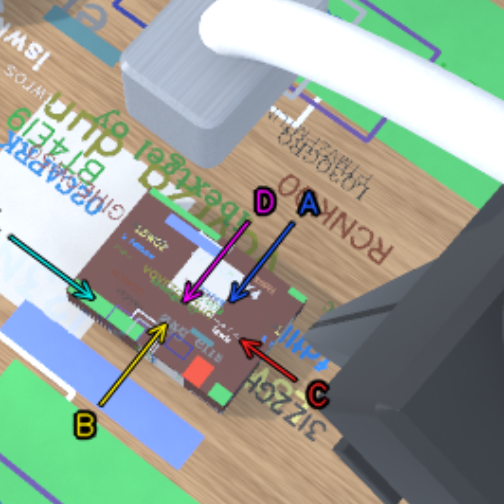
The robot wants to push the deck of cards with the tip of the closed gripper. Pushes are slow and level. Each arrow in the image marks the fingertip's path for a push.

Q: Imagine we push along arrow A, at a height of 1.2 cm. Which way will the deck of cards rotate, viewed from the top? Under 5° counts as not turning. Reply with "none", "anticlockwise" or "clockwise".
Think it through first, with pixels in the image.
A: The push goes from (292, 223) to (231, 300).
In the image, it goes mostly down.
The center of mass is at (185, 299).
The push's line passes right of the center of mass.
Pushing down, right of the center of mass, turns it clockwise.
Answer: clockwise
